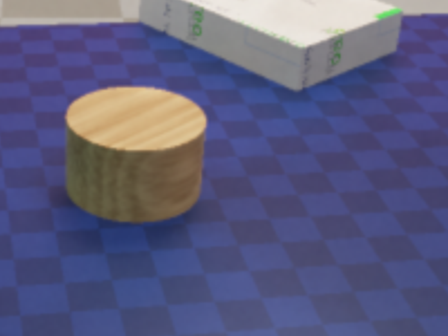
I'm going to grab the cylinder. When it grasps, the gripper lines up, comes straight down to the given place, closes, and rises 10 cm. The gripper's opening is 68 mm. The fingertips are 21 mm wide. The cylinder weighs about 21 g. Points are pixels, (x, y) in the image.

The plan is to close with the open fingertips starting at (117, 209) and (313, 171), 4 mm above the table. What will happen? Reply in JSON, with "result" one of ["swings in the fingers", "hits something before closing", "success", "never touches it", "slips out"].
{"result": "hits something before closing"}
